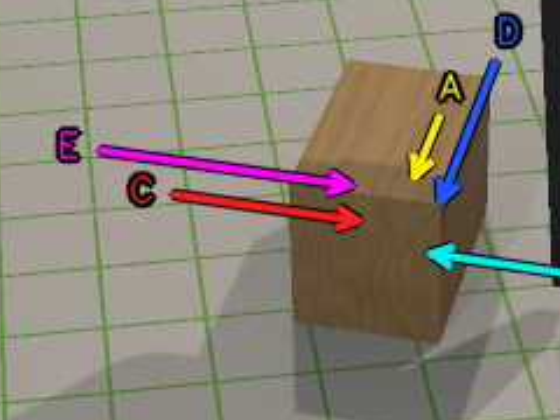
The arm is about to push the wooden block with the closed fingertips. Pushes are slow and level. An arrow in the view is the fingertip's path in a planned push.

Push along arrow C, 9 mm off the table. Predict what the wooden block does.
It slides along with almost no turn.
